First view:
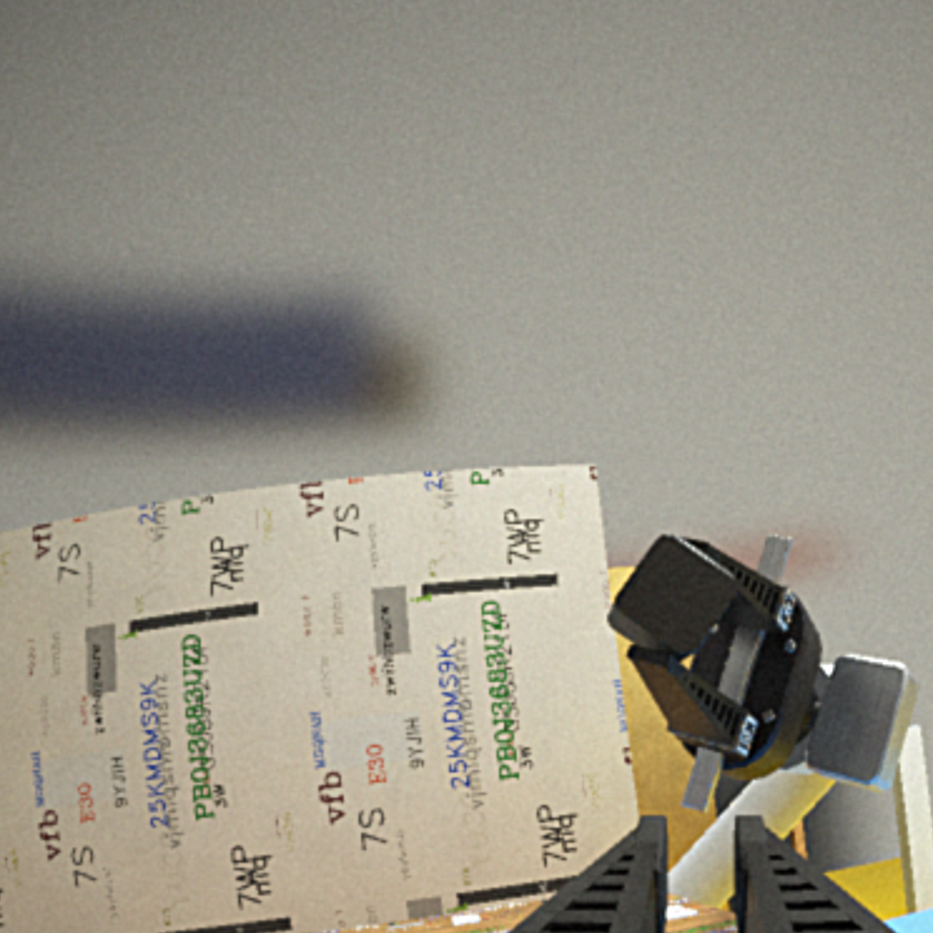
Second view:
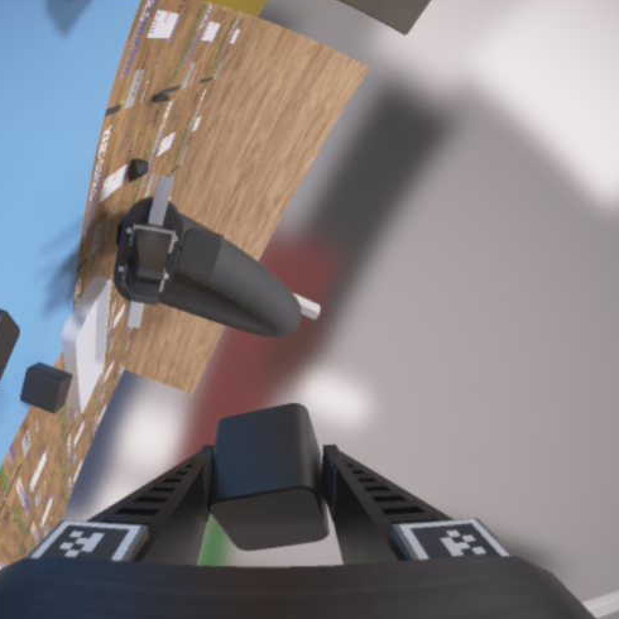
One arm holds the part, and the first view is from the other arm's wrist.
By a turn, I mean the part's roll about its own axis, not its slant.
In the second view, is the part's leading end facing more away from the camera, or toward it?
away

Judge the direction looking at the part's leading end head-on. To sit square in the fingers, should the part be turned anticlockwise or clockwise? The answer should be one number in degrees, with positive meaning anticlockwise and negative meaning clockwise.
16

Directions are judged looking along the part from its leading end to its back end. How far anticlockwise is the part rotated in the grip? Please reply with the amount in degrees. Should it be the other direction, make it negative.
-16

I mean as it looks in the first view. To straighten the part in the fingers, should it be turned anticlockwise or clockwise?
anticlockwise

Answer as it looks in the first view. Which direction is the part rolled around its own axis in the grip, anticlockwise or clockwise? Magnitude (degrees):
16 deg clockwise
